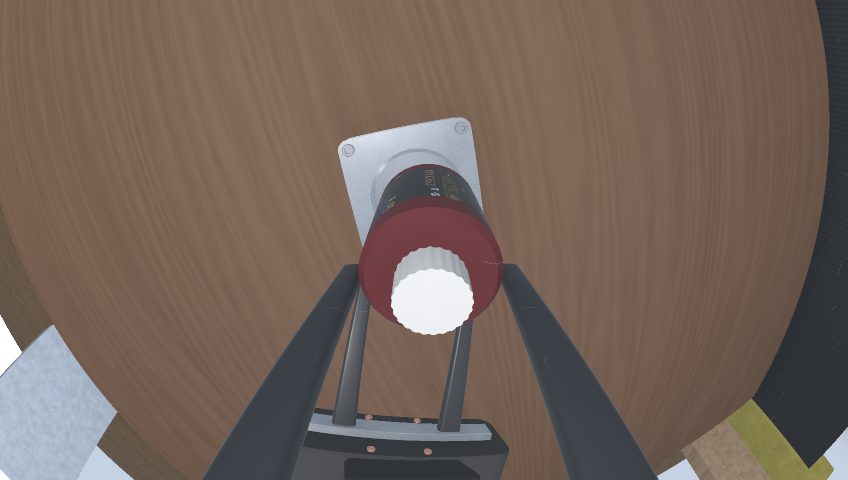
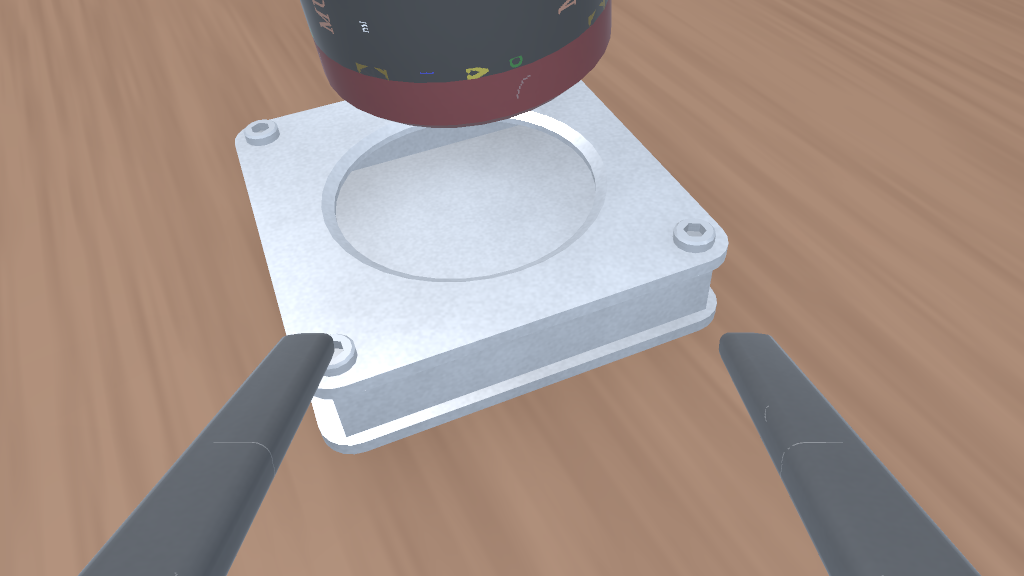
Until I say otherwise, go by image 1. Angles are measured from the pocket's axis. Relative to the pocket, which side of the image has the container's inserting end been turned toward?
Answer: Right

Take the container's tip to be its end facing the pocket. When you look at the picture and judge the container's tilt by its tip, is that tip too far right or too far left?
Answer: The tip is too far right.

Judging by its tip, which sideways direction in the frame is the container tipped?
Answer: Right

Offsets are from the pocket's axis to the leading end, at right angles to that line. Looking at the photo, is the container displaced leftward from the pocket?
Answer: No

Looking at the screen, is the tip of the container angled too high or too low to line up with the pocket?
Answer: Too high
